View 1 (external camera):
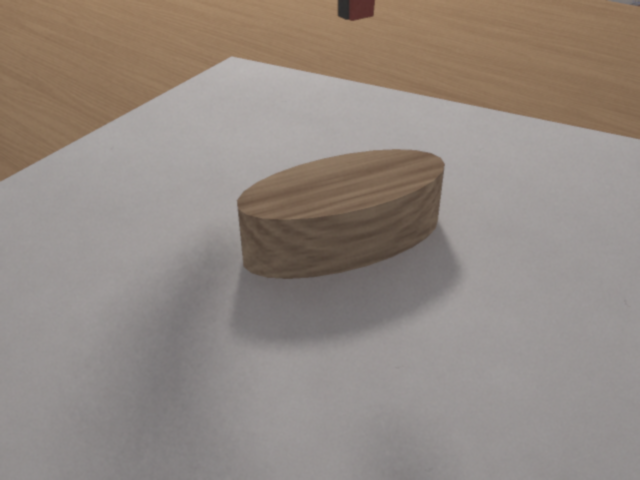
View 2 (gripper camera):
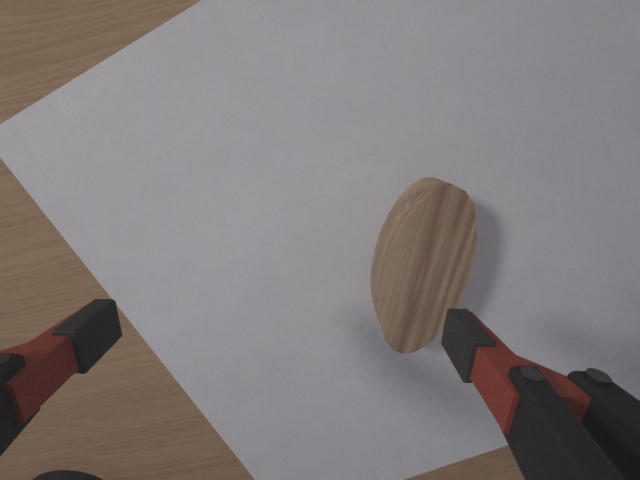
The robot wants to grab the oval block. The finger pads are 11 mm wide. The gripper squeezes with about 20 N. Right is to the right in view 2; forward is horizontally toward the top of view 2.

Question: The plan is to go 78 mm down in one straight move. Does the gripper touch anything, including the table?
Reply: Yes.
